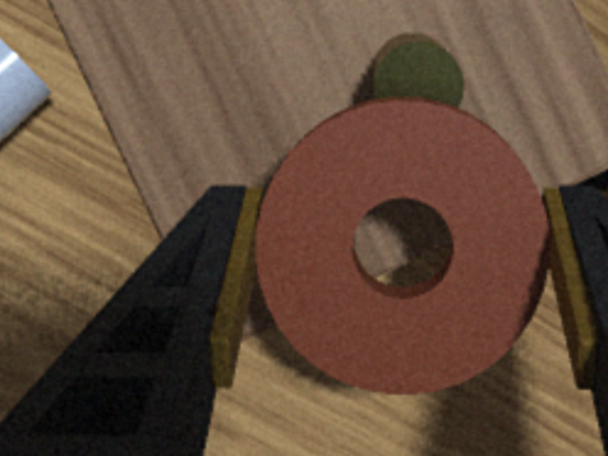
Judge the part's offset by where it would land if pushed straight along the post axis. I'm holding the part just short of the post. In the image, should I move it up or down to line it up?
up

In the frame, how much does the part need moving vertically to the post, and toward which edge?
20.0 mm, toward the top edge

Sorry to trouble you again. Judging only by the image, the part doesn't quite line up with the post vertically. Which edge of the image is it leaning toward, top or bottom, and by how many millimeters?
Bottom, 20.0 mm

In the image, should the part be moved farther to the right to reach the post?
Yes

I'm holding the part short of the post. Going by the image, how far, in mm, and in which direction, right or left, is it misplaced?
2.5 mm, left
